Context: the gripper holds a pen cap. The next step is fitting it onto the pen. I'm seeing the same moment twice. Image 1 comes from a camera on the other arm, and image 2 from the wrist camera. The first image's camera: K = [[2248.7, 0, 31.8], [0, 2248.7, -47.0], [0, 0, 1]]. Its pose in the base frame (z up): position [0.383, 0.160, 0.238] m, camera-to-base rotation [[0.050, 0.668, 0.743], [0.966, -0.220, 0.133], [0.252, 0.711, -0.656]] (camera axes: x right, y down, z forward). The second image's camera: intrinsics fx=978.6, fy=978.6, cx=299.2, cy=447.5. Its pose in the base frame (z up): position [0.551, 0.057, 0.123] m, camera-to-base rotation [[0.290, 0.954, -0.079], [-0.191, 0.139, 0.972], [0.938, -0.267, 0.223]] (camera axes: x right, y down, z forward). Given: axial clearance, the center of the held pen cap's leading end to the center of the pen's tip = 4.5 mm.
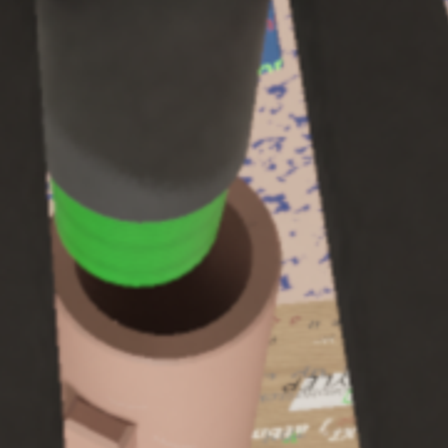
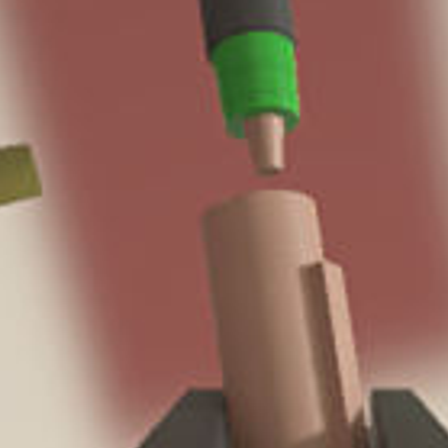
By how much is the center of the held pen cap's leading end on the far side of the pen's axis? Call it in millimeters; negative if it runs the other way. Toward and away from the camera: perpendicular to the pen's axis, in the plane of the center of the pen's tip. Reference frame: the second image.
2.2
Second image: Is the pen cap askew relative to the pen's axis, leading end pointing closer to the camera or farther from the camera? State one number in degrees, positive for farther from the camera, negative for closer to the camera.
0
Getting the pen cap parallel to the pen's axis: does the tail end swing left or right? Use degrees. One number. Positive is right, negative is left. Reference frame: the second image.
0
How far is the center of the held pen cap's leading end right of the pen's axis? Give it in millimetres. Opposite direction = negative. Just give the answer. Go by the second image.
-2.5
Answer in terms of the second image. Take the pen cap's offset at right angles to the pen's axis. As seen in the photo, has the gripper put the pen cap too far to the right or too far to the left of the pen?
It has put it too far to the left.
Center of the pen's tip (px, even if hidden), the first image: [134, 258]
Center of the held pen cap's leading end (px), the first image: [162, 252]
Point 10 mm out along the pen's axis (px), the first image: [130, 322]
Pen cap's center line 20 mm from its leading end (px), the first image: [153, 372]
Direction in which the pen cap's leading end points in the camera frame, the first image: [-0.01, -0.56, -0.83]
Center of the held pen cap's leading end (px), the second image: [256, 212]
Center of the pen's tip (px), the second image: [269, 171]
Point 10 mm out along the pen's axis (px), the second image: [280, 243]
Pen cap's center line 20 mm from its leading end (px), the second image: [278, 354]
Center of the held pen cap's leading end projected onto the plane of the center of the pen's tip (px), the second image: [252, 180]
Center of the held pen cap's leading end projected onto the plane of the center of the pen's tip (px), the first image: [165, 221]
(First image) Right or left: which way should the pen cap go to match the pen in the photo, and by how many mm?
Left, 1.8 mm
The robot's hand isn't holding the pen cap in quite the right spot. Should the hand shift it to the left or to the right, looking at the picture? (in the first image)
It should shift it to the left.
